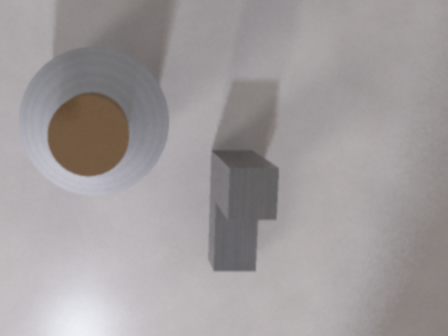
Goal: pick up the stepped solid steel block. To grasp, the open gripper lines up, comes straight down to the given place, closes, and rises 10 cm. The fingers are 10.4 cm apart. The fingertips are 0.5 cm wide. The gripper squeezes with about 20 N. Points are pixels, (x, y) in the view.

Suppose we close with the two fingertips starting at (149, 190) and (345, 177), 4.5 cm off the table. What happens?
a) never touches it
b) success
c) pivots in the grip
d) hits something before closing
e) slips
b
